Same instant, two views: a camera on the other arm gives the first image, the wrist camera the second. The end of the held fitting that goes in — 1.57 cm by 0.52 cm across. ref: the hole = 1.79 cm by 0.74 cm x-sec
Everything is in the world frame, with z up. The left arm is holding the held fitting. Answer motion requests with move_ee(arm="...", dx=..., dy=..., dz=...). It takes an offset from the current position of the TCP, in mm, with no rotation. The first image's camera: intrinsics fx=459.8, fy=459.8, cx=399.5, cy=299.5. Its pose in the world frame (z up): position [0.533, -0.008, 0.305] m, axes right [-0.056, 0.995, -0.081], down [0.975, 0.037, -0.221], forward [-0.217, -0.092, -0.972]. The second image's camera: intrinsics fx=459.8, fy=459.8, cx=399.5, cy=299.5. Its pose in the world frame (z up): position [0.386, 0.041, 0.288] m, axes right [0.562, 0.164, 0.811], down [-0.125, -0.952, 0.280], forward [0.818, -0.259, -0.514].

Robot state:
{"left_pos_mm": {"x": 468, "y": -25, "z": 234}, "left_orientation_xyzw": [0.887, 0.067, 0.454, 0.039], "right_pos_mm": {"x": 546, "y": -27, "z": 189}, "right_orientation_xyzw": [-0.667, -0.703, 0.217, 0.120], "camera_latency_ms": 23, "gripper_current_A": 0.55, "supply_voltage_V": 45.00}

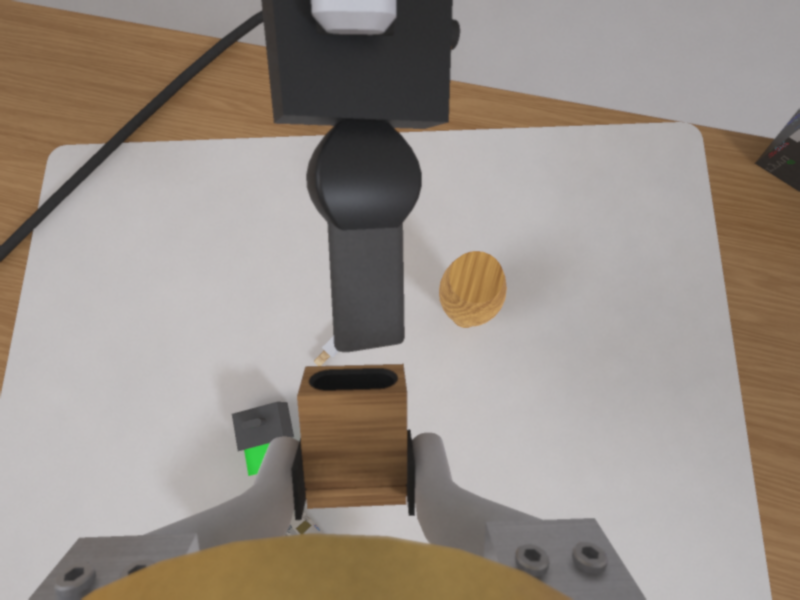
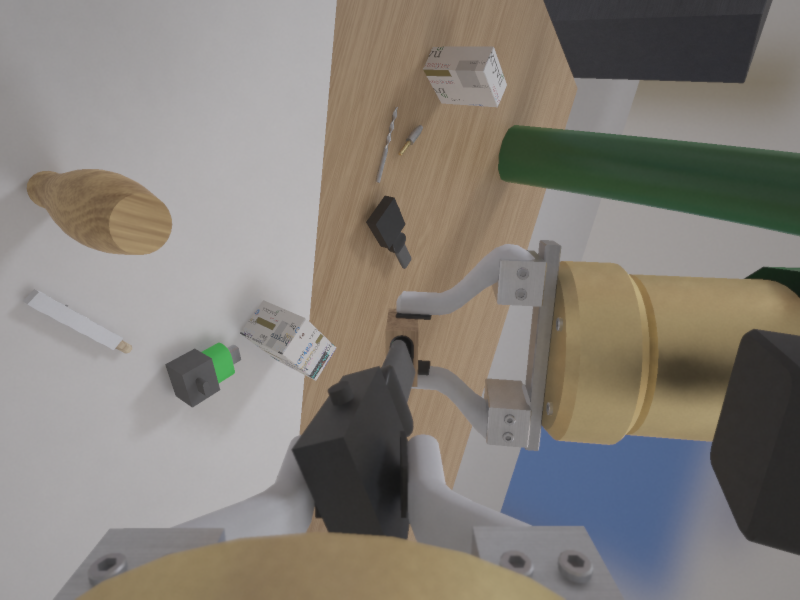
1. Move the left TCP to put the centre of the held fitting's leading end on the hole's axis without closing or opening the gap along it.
move_ee(arm="left", dx=0, dy=-4, dz=0)

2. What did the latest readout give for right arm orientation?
[-0.667, -0.703, 0.217, 0.120]
